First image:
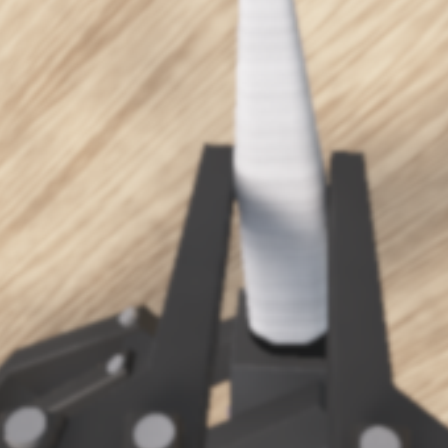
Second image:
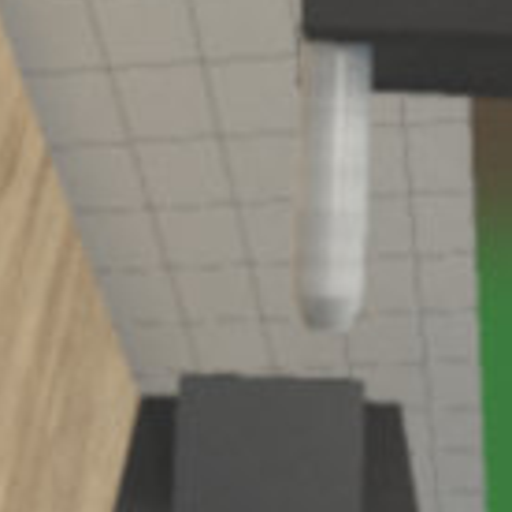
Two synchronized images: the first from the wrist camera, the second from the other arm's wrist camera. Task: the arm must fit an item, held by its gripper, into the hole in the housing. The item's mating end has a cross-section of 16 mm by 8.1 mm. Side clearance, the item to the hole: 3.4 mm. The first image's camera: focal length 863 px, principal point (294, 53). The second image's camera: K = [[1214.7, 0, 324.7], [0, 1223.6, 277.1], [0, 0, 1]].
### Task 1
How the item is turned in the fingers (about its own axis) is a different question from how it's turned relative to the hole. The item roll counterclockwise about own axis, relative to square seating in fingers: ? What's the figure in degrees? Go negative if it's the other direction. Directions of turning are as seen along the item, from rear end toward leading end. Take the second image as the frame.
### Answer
0

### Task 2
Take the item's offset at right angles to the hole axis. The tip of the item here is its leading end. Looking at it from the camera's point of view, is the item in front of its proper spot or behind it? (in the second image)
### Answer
front

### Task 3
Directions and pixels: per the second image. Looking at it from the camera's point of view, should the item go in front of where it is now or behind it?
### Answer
behind

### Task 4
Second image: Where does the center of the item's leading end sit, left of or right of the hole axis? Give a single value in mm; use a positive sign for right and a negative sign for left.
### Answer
+6

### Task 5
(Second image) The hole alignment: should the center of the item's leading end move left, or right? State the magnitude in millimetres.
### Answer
6 mm left

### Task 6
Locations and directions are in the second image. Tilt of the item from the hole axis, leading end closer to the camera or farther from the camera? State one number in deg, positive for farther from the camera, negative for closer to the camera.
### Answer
+6

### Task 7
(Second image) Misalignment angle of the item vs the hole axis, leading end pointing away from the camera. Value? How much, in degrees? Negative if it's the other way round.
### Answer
+6

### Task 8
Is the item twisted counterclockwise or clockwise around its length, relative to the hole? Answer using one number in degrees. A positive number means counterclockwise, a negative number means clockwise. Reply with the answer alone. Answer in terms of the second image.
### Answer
0
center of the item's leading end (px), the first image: (291, 332)
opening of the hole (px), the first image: (302, 328)
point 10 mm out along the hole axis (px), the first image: (305, 295)
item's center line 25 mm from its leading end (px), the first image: (284, 241)
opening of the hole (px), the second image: (272, 376)
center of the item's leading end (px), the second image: (324, 328)
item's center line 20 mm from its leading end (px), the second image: (331, 160)
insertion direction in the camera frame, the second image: [-0.03, 1.00, -0.08]
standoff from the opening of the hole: 6 mm
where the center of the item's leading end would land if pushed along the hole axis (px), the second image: (323, 378)
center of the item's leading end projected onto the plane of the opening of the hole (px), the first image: (290, 351)

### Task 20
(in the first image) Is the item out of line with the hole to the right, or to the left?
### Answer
left

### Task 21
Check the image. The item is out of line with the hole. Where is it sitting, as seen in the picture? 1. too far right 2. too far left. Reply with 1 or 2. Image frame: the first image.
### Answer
2
